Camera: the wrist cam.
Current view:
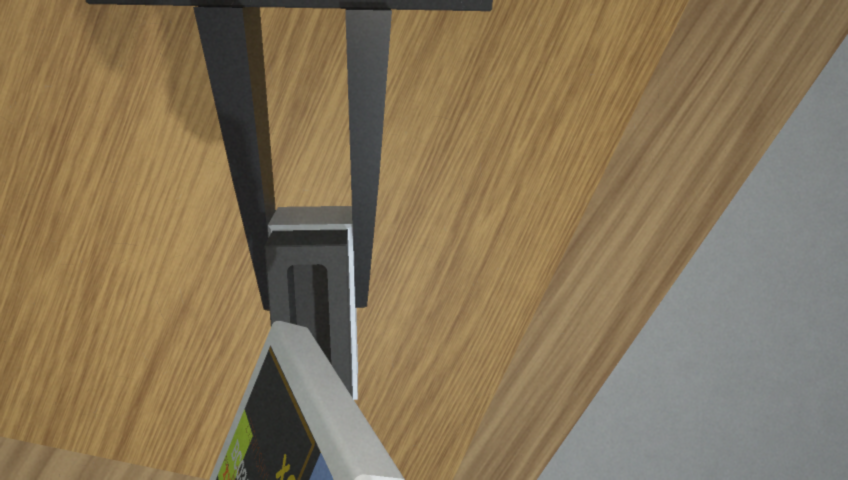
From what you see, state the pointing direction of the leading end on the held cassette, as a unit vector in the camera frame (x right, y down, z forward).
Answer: [-0.42, -0.27, 0.86]

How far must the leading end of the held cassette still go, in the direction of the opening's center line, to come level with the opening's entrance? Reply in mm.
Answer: 31.2 mm

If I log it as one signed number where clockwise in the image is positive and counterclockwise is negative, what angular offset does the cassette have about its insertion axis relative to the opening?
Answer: 25°

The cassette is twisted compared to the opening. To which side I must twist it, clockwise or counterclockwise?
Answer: Counterclockwise

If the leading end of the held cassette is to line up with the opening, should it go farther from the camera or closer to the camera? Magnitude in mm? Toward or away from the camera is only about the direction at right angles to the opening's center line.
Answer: 5.6 mm closer

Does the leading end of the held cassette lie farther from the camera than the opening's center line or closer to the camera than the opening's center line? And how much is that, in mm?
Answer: 5.6 mm farther

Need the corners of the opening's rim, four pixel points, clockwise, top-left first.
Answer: (286,265), (327,264), (333,410), (296,412)

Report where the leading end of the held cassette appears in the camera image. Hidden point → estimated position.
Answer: (257,407)

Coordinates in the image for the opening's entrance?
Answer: (310,341)

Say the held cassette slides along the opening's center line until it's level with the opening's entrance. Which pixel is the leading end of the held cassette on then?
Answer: (274,350)

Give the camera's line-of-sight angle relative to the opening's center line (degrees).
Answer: 28

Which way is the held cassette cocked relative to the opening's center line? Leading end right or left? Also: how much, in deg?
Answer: 19 deg left

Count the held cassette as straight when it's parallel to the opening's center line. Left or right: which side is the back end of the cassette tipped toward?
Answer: Right

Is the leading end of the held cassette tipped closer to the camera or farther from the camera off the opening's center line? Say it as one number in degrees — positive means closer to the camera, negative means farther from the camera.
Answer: -6

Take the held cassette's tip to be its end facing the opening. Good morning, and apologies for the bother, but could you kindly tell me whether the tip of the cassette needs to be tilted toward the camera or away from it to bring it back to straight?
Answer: Toward

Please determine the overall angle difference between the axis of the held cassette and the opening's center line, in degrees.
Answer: 19
